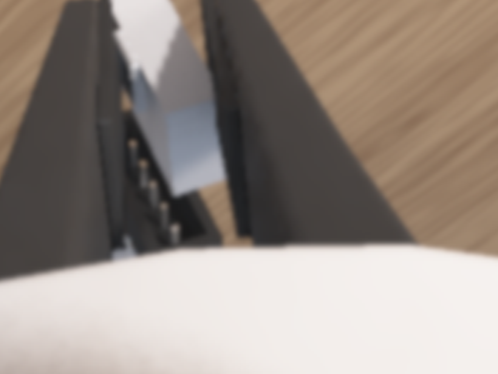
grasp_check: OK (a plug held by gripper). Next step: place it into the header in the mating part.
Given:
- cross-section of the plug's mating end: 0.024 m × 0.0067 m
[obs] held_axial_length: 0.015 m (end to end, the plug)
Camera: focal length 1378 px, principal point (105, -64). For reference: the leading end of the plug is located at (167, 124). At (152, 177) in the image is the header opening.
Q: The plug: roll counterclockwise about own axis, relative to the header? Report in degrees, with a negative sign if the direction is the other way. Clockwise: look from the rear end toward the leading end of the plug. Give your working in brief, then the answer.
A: Across its leading end, its midline runs from (143, 131) to (191, 117)
Matched to the header, that would run from (143, 132) to (190, 116)
So it's rolled about 1° clockwise
So: -1
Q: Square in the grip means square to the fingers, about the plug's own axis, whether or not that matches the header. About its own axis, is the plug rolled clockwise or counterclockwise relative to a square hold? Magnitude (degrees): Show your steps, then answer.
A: Across its leading end, its midline runs from (143, 131) to (191, 117)
Square in the fingers, that would run from (141, 126) to (192, 121)
So it's rolled about 15° counterclockwise
So: 15 degrees counterclockwise
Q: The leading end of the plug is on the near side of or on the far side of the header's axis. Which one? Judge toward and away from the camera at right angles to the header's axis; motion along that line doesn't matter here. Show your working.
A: Leading end at (167, 124), header at (152, 177)
Gap along the axis ≈ 17.5 mm
Pushed straight in, it lands at (168, 211)
Its miss has a component of 33.7 px to the near side
Scale that way ≈ 5.53 px/mm
Offset = 33.7 / 5.53 = 6.1 mm
So: near side
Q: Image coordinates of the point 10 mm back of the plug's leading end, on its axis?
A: (161, 69)
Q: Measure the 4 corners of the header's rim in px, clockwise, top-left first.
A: (102, 125), (145, 113), (208, 234), (160, 248)
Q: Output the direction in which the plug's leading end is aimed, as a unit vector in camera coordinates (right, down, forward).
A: [0.10, 0.78, 0.62]
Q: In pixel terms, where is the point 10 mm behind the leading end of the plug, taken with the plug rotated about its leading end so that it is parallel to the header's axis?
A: (166, 69)
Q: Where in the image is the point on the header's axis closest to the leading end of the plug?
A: (150, 91)
